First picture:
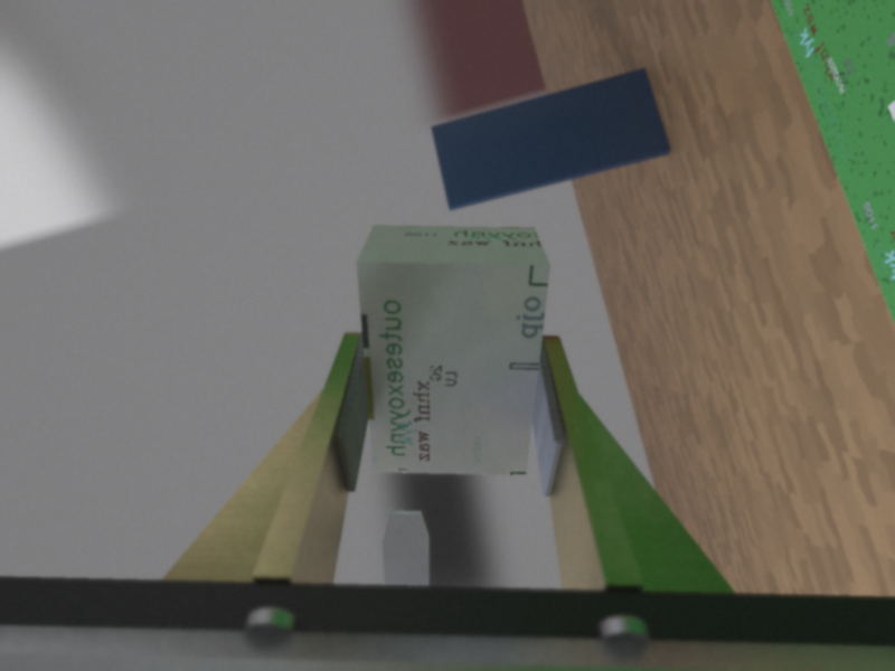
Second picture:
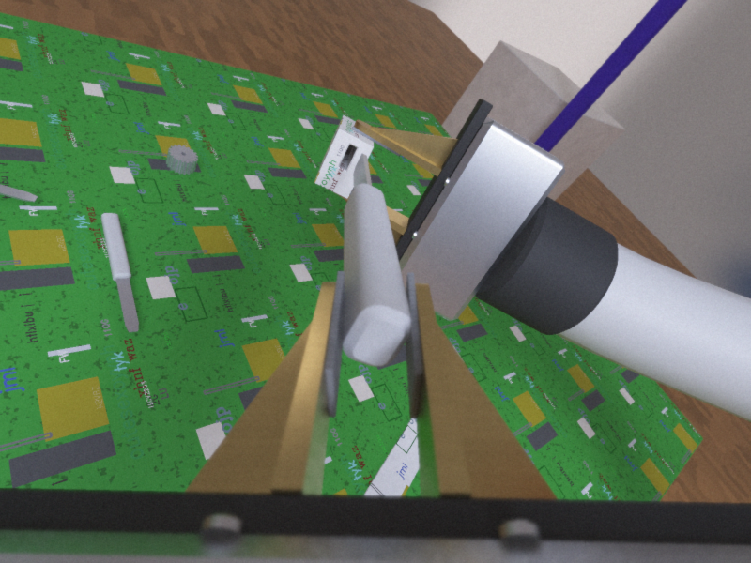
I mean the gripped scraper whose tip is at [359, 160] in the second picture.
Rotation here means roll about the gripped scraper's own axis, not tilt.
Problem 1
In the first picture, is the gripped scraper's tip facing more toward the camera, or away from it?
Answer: Toward
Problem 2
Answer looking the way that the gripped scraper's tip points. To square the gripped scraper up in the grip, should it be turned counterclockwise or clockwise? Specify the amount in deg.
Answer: 26° counterclockwise
